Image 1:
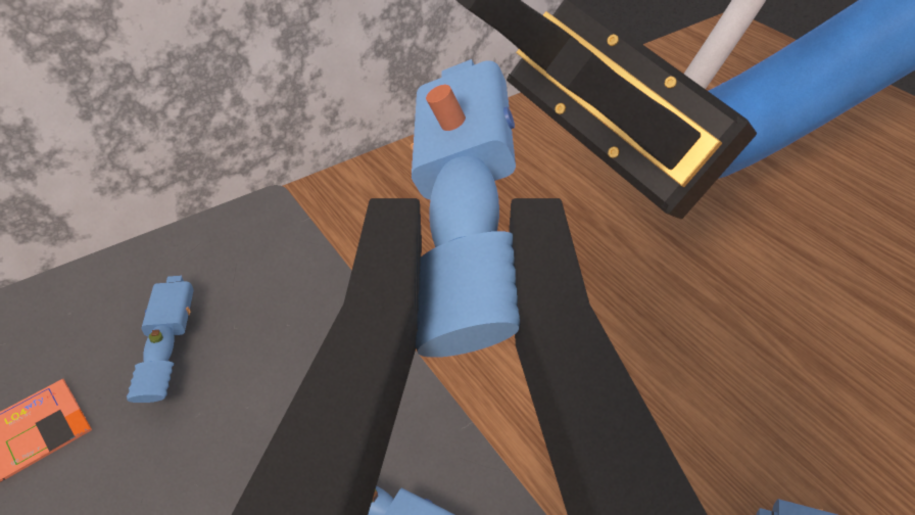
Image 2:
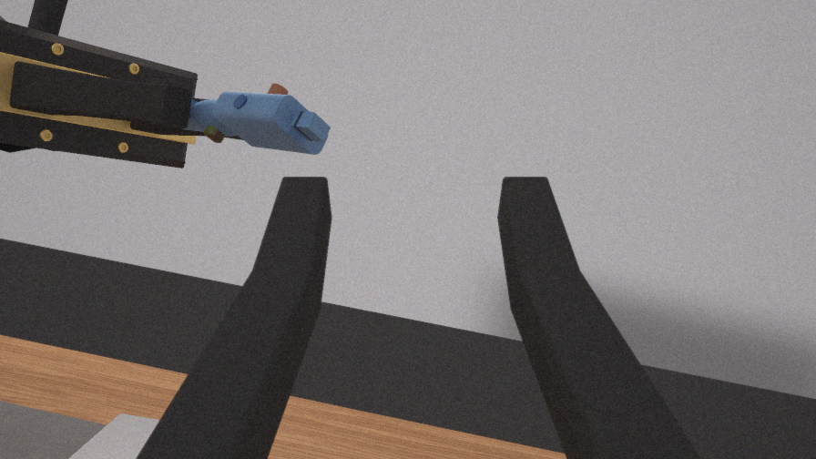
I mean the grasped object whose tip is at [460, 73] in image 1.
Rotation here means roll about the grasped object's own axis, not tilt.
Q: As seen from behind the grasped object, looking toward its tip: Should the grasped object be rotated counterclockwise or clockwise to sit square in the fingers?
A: Clockwise

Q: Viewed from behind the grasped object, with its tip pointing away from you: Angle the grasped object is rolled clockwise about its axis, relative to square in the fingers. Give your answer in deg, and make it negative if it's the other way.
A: -23

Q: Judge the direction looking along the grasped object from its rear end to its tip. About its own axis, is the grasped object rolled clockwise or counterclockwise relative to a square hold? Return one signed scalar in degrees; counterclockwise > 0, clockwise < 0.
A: 23

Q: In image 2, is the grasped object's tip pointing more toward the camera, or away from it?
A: Toward
